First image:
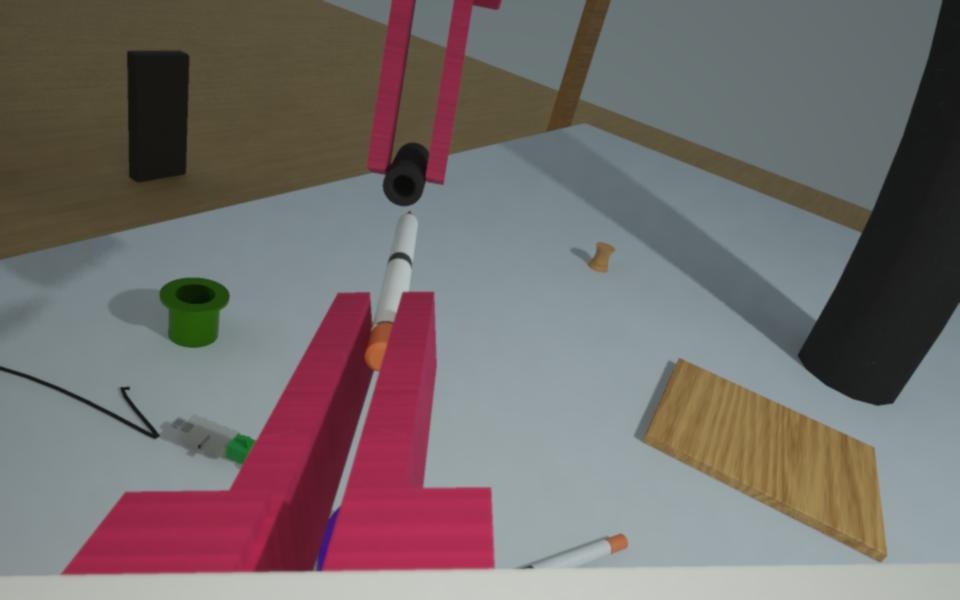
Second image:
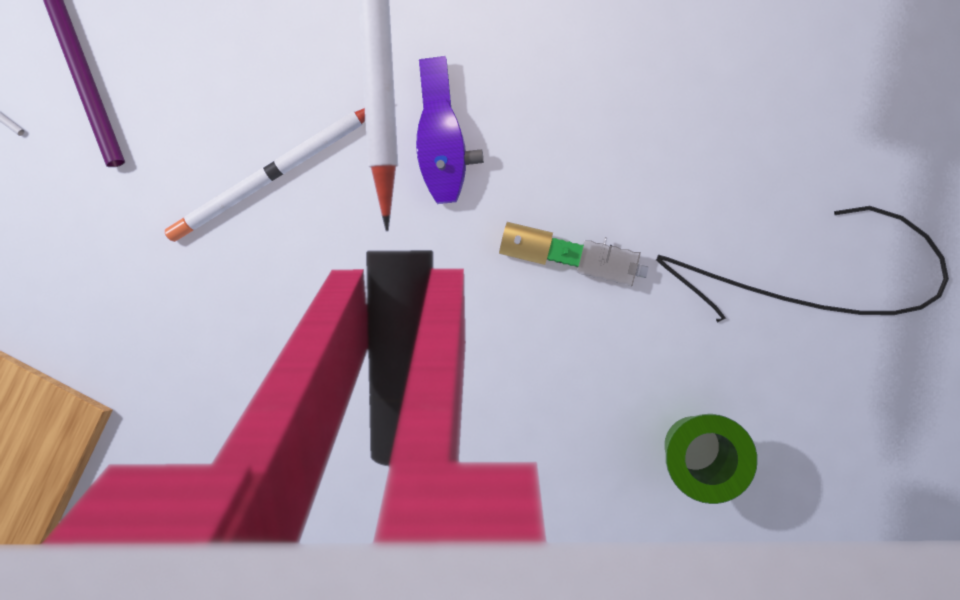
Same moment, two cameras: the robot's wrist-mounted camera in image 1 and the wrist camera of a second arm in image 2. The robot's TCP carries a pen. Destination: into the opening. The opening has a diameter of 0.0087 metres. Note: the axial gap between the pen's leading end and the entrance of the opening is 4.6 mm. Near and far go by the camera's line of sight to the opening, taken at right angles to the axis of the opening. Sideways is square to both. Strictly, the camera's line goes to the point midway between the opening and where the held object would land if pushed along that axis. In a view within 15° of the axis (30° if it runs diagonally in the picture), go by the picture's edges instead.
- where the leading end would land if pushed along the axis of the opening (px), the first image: (410, 208)
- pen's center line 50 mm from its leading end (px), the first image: (401, 254)
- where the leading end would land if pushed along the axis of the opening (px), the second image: (387, 250)

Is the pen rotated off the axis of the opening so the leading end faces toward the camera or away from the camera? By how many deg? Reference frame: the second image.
away, 1°
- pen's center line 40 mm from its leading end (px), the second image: (377, 63)
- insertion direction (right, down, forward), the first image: [-0.01, -0.41, 0.91]
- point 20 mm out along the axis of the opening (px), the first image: (397, 200)
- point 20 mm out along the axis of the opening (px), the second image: (398, 163)

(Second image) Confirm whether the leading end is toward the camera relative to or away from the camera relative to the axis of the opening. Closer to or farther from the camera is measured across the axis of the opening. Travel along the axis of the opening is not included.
away

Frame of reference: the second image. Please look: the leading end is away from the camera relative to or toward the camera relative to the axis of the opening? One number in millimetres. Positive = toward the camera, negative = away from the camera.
-8
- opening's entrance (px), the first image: (403, 186)
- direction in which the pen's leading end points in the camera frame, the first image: [-0.05, -0.39, 0.92]
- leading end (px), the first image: (409, 212)

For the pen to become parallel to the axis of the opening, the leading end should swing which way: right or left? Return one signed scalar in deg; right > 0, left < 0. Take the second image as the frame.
-2

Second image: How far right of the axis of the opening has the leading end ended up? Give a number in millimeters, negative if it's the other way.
-3

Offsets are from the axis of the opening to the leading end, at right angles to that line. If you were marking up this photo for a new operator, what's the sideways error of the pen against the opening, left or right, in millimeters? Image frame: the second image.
Left, 3 mm
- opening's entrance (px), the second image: (399, 250)
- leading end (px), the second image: (387, 231)

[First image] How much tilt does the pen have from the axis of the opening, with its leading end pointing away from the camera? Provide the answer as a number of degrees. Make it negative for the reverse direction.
2

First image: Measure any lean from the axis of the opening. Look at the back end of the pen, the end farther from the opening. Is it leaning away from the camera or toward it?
Toward it
